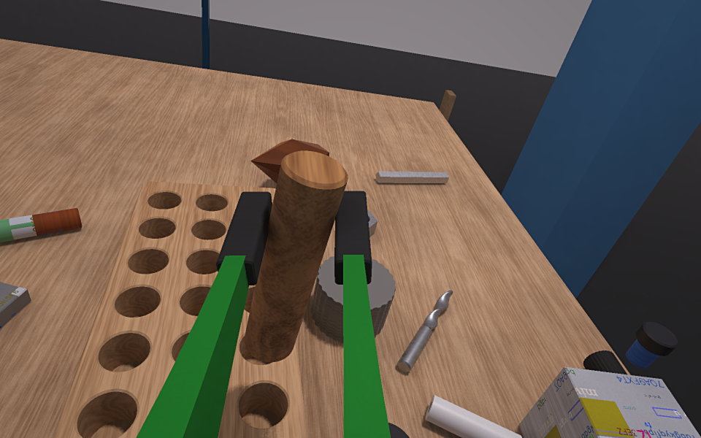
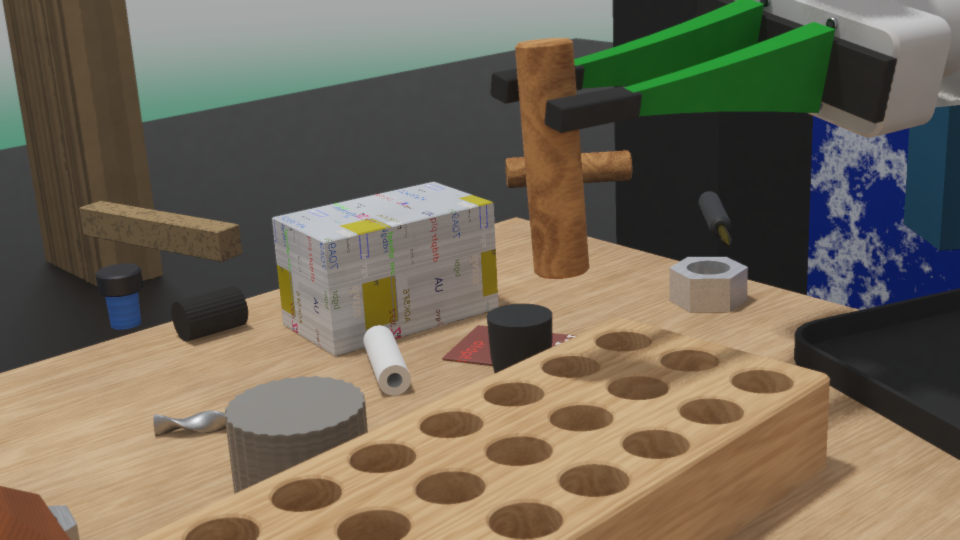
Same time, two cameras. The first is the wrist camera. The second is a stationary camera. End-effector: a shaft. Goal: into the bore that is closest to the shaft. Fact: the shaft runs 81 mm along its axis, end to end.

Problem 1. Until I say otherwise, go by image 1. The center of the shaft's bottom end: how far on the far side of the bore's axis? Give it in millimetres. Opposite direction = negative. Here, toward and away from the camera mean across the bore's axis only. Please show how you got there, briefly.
Image 1: tip at (269, 342), bore at (263, 403)
Image 2: tip at (561, 272), bore at (571, 365)
Let g be the gap along the axis, d the offset away from image 1's camera, and s the offset to the right in image 1
s ≈ -0.9 mm
In image 1 it looks 22.0 mm out along the axis: 0.51 g + 0.86 d = 22.0
In image 2 it looks 32.5 mm out along the axis: 0.92 g - 0.26 d + 0.3 s = 32.5
Solving: g = 36.7 mm, d = 3.8 mm
=> 3.8
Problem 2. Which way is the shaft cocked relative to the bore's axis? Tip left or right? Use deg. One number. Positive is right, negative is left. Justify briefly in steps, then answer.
Tip at (269, 342)
50 mm back along its center line: (294, 246)
If it were straight, that would be at (281, 243)
The difference has a component of 13.6 px right
At about 3.11 px/mm, that's 13.6 / 3.11 = 4.4 mm
Its top leans asin(4.4 / 50) = 5° that way, so its tip points left
=> -5
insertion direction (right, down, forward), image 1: [-0.18, 0.80, 0.57]
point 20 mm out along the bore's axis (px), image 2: (569, 313)
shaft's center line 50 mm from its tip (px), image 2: (550, 131)
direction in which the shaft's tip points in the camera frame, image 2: [0.09, 0.96, 0.25]
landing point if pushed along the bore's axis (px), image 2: (564, 368)
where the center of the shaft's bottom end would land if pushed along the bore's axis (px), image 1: (262, 395)
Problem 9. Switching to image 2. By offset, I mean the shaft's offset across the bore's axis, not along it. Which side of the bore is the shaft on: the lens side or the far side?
the lens side
